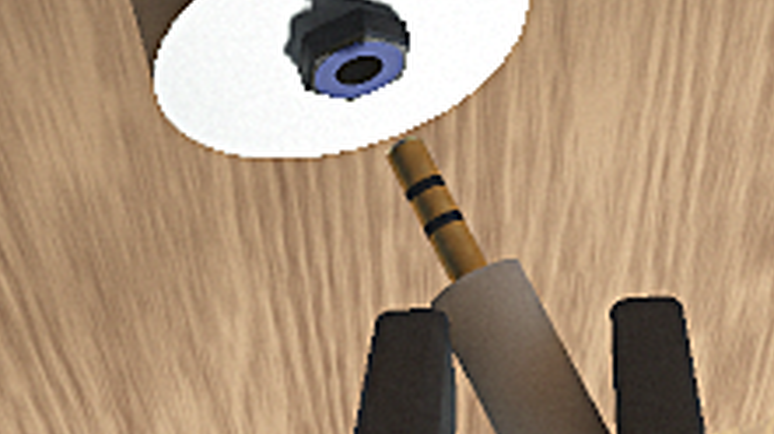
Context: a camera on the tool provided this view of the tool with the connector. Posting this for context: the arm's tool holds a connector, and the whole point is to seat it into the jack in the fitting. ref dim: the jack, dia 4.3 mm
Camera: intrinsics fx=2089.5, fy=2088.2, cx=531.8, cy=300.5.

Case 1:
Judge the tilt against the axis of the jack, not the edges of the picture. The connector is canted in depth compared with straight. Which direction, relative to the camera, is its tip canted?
Toward the camera

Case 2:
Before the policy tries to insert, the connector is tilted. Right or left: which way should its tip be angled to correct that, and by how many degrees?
Right, 9 degrees

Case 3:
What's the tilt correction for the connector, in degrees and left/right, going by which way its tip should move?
9° right

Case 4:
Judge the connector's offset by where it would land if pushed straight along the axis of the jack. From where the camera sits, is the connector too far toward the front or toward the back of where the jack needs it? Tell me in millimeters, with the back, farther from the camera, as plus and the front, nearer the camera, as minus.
+3.6 mm

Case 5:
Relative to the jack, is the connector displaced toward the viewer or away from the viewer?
Away from the viewer

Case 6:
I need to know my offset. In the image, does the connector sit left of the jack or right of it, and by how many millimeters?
Right of it, 1.5 mm

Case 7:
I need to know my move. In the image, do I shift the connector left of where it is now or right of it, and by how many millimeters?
Left of it, 1.5 mm

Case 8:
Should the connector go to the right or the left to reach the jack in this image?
The left
